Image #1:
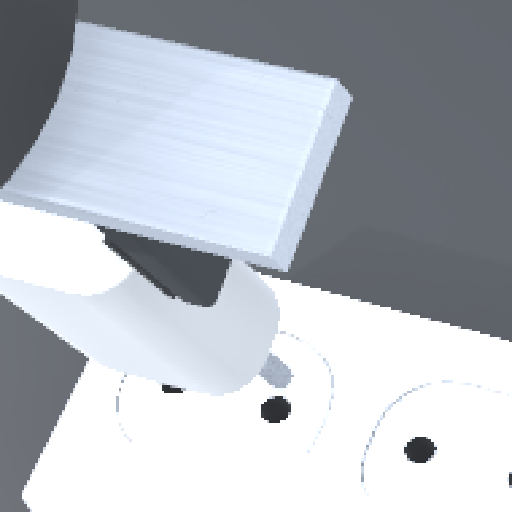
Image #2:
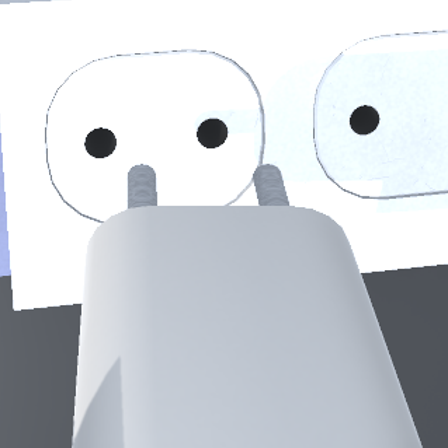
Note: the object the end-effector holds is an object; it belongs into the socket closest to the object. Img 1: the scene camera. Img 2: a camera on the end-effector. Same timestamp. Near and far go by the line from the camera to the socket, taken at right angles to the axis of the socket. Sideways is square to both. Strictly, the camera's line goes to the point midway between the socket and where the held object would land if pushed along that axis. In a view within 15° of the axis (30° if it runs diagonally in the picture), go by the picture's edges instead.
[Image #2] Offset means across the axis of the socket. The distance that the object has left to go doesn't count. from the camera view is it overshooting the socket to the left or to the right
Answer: to the right
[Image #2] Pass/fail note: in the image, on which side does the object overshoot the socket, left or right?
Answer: Right
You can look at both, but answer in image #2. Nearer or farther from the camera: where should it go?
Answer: nearer
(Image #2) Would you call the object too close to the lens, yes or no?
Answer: No
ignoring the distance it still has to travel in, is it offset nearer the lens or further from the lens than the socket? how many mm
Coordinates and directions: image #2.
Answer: further from the lens, 3 mm
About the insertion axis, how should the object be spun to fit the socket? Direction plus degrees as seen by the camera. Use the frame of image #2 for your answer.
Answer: CCW 2°
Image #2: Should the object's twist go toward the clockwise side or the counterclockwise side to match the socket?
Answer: counterclockwise
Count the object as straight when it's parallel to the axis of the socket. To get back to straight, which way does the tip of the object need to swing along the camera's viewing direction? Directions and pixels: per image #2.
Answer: Away from the camera
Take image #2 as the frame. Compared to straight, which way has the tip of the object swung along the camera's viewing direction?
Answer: Toward the camera
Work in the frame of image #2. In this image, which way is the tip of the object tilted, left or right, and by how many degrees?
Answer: Right, 11 degrees
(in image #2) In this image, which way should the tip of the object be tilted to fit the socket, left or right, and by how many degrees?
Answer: Left, 11 degrees
